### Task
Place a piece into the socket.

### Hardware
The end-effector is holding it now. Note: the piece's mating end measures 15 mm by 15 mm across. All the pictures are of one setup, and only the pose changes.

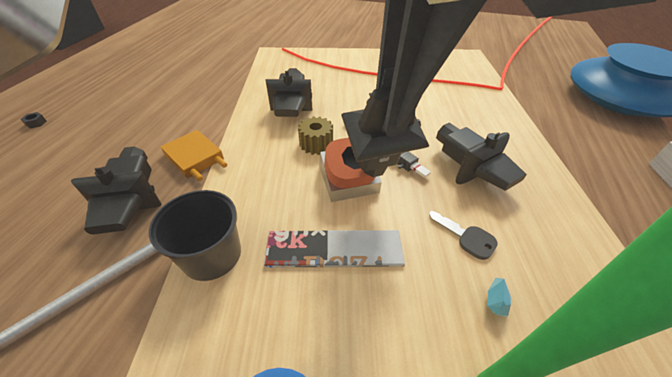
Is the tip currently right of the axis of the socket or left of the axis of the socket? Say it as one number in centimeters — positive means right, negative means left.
1.26
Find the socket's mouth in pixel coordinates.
(355, 157)
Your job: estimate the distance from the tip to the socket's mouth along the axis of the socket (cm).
0.25 cm

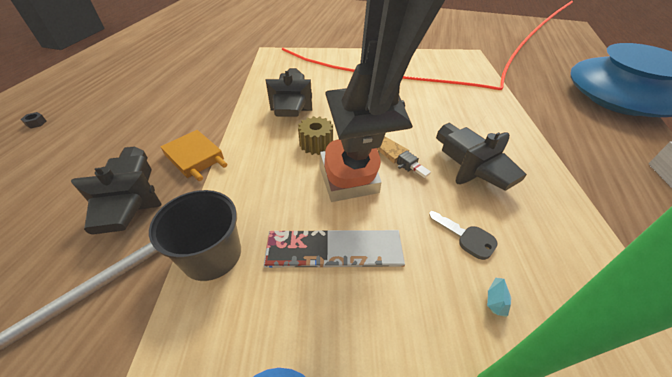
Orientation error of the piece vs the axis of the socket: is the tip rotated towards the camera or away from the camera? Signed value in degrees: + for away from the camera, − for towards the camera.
0
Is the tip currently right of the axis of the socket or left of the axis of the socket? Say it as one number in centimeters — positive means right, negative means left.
0.00
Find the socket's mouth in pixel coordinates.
(355, 157)
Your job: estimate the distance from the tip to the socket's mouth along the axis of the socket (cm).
0.82 cm

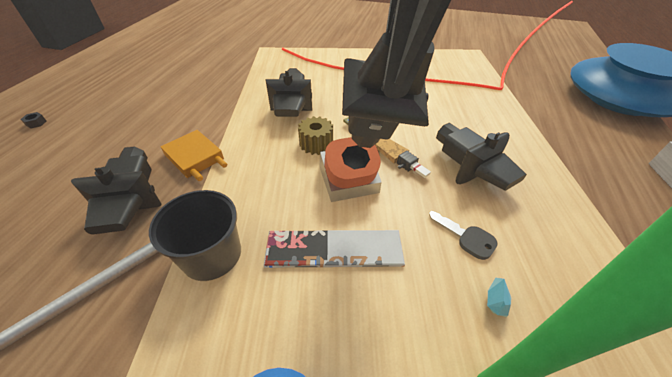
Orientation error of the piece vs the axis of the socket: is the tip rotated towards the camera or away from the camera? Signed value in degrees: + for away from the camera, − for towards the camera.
2
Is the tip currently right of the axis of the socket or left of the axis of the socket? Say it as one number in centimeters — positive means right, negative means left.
0.19
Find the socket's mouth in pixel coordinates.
(355, 157)
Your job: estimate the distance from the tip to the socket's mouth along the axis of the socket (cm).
2.79 cm

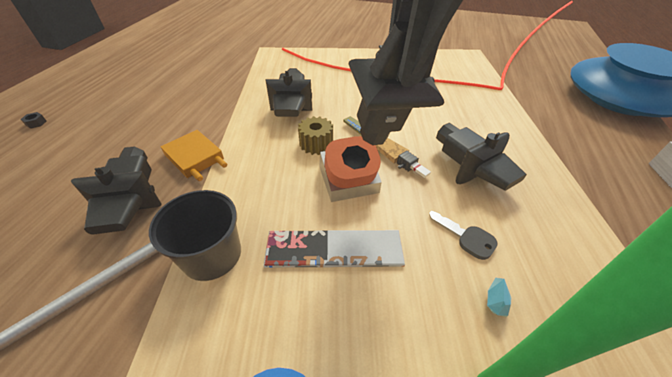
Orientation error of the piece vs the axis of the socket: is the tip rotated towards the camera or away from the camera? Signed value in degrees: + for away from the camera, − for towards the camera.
-6
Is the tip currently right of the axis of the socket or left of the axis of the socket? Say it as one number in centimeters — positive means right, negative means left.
0.64
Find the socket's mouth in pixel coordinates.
(355, 157)
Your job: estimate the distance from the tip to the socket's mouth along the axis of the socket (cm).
2.60 cm

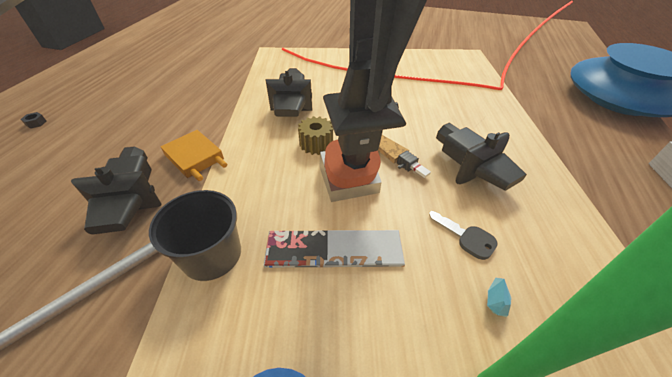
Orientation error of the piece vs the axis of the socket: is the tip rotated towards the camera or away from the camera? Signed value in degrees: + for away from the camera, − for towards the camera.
-9
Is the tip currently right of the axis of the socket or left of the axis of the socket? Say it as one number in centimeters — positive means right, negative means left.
0.03
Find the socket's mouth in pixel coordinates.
(355, 157)
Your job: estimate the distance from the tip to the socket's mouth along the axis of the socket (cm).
0.14 cm

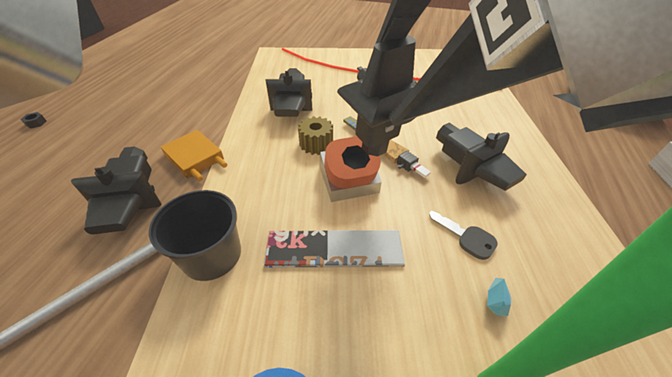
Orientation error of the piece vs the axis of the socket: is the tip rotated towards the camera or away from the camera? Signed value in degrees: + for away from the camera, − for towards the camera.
-9
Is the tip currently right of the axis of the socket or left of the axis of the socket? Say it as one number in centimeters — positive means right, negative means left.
0.92
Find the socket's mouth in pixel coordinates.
(355, 157)
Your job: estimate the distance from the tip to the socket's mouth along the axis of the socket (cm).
1.43 cm

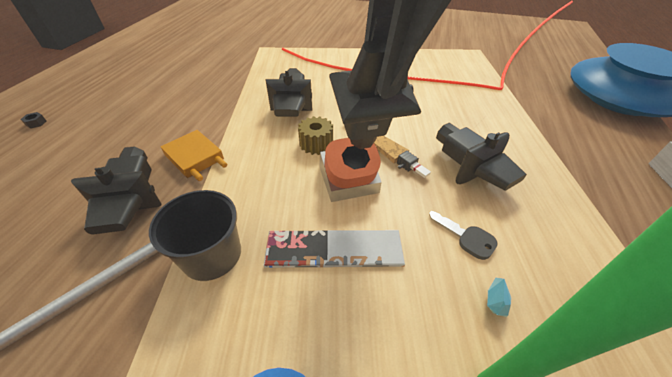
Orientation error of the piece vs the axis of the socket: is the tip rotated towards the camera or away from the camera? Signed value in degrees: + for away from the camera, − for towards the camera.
0
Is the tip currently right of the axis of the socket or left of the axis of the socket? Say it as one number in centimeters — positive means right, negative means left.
0.07
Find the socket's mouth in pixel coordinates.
(355, 157)
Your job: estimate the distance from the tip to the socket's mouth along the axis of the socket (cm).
1.84 cm
